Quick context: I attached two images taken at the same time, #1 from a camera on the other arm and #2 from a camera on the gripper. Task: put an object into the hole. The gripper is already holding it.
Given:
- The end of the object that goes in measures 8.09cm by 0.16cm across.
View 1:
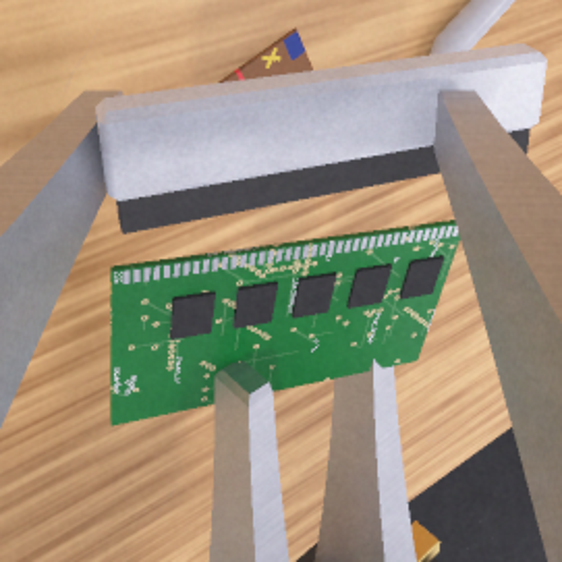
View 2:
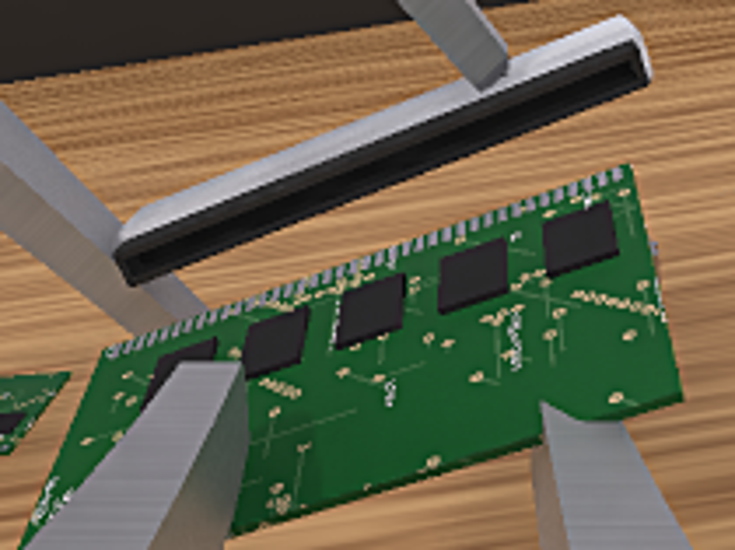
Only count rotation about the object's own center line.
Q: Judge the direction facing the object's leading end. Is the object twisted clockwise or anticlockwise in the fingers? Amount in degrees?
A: clockwise, 22 degrees

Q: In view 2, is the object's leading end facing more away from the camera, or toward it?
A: away
